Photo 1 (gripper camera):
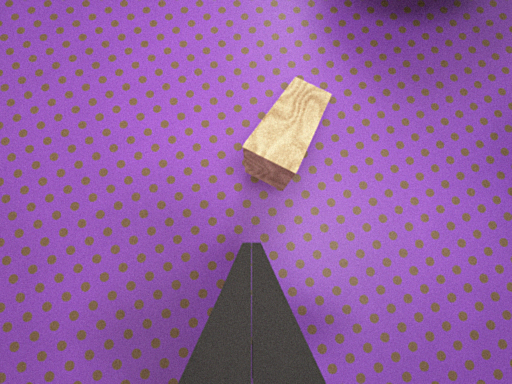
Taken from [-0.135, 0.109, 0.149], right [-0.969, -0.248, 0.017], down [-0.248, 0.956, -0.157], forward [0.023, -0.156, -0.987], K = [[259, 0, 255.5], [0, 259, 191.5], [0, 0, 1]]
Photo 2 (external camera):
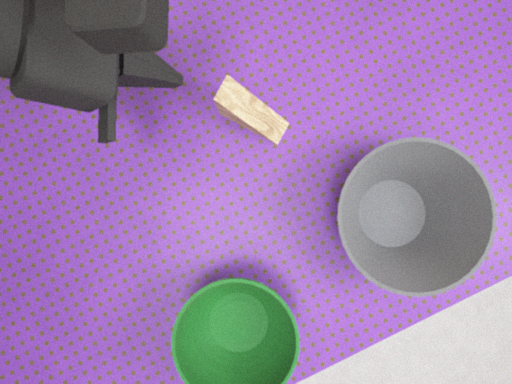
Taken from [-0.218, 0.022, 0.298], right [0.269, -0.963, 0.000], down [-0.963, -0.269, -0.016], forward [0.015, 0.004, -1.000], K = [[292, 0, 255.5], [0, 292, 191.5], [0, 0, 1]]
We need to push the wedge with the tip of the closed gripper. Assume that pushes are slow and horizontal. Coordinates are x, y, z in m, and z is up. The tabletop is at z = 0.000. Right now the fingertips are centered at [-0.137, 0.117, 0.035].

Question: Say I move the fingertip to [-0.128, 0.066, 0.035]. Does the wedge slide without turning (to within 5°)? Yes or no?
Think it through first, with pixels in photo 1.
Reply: The push goes from [251, 252] to [259, 137].
In photo 1, it goes mostly up.
The center of mass is at [285, 137]. Projected to the push's height, it's at [290, 122].
The push's line passes left of the center of mass.
Pushing up, left of the center of mass, turns it clockwise.
Answer: No
